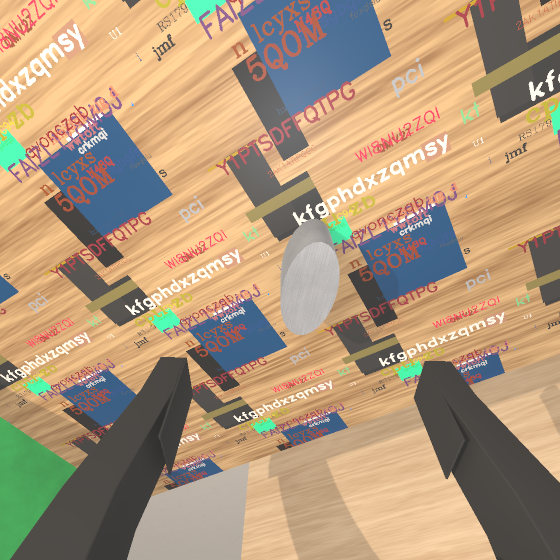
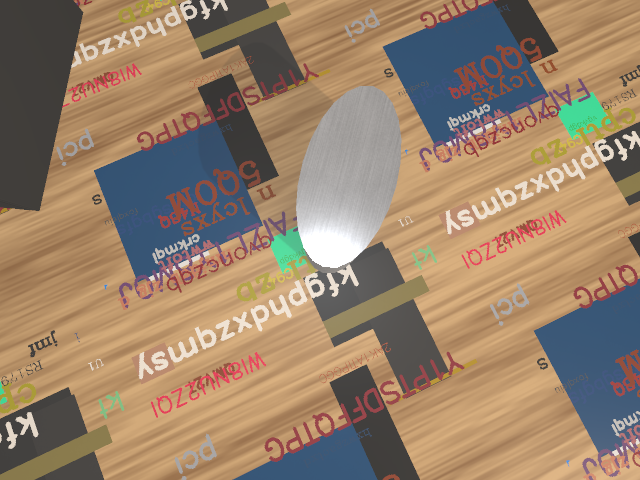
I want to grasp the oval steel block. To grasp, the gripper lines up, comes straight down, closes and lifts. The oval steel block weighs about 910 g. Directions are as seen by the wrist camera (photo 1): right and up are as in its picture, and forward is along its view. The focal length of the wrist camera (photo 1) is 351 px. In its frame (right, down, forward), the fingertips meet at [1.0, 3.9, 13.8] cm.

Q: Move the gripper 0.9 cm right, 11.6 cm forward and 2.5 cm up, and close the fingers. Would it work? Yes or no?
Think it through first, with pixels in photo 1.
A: Open fingertips: [243, 298] and [367, 300]
Their height above the table: 5.2 cm
Way in: clear.
Between the pads: nothing. They close 0.8 cm short of it.
Answer: No

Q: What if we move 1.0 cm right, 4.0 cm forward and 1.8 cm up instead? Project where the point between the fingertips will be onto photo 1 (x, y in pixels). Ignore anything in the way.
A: [318, 320]

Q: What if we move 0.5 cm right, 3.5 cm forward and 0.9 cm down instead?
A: [310, 376]
